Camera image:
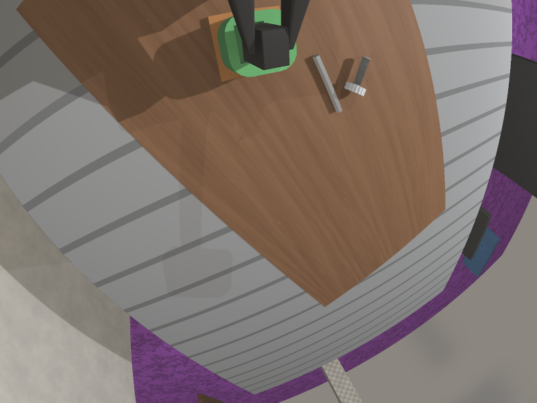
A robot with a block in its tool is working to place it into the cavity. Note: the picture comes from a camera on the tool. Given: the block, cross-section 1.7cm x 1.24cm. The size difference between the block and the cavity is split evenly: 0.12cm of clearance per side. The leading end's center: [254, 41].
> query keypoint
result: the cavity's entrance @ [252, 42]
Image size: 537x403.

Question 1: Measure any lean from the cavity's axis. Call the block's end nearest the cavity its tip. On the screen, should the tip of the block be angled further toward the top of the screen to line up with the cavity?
No
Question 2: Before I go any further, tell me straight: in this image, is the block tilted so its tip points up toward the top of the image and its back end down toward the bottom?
Yes
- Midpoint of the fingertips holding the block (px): [268, 48]
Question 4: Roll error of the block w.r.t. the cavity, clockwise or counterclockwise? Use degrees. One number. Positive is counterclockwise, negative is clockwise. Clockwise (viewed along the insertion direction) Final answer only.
-1
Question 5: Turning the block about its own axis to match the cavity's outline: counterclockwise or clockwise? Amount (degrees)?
1° counterclockwise
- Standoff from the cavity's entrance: 4 mm
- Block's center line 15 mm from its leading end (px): [269, 46]
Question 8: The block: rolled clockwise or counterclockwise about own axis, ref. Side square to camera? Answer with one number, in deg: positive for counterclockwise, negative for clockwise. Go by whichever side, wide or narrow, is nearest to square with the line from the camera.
26
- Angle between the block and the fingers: 77°
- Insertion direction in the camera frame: [-0.34, -0.54, 0.77]
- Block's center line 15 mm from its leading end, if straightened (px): [264, 41]
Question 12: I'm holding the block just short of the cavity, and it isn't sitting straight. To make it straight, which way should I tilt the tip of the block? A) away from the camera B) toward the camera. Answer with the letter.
A
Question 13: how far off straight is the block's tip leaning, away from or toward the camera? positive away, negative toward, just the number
-9°
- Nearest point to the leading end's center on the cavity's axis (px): [254, 42]
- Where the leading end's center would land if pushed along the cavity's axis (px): [251, 41]
